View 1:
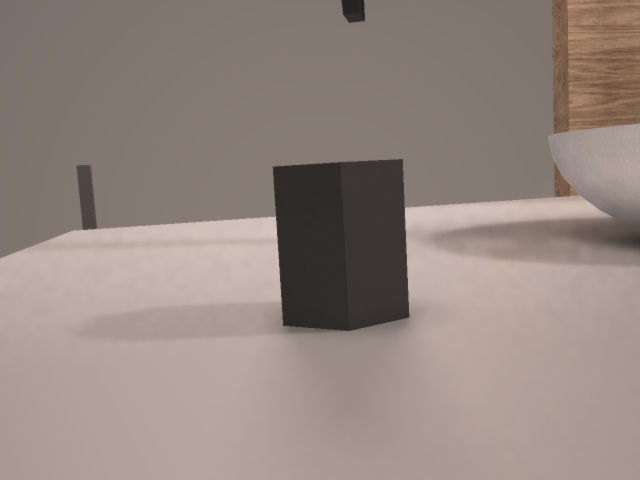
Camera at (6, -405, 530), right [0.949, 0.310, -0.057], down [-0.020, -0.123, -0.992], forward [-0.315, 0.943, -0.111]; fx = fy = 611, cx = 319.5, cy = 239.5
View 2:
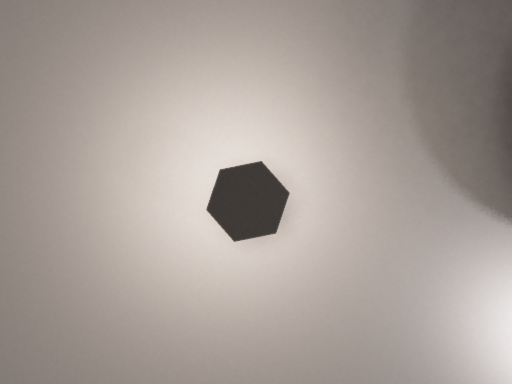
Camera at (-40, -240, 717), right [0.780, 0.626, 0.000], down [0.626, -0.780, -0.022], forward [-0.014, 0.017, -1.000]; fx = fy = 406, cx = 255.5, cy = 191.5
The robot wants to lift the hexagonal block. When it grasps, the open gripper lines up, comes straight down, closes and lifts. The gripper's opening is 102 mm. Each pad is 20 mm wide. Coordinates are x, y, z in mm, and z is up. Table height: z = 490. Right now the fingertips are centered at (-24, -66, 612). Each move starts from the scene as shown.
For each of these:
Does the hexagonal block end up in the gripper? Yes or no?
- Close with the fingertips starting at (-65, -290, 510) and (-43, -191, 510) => Yes
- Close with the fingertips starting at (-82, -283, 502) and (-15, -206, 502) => Yes
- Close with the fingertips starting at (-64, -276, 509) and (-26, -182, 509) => Yes
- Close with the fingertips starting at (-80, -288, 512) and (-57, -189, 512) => No
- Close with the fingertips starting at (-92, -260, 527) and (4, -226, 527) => Yes
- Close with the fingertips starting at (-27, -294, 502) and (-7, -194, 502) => No
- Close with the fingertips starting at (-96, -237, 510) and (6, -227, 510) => Yes
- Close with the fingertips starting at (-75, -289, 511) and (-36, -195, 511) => Yes
